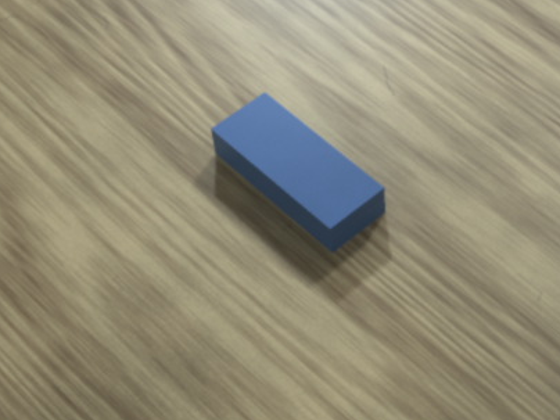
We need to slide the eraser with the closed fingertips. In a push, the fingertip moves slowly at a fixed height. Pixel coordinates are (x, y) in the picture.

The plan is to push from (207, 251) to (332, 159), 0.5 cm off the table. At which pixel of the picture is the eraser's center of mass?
(297, 170)

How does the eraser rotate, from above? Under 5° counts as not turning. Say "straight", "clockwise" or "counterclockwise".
counterclockwise
